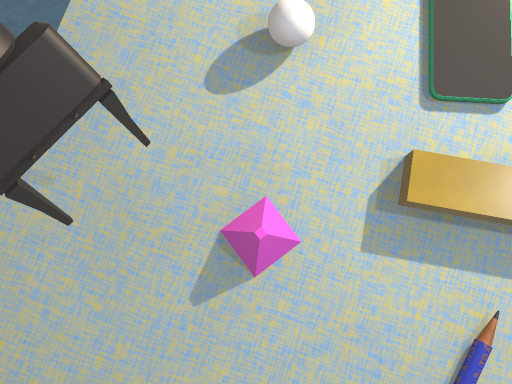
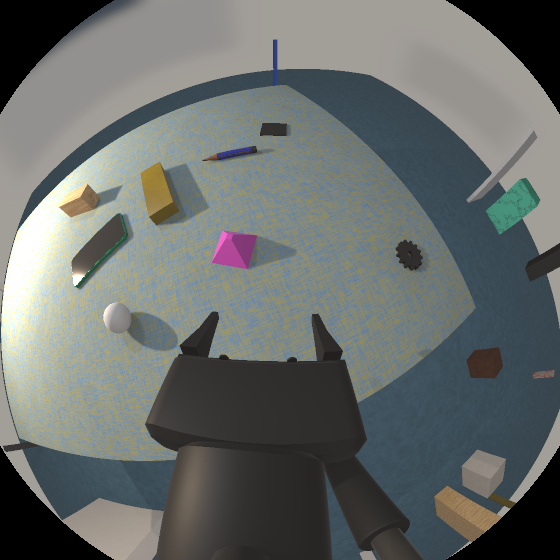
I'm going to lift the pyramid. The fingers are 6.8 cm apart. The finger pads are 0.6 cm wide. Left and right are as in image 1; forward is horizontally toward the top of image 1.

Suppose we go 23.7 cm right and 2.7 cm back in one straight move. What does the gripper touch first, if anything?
Nothing
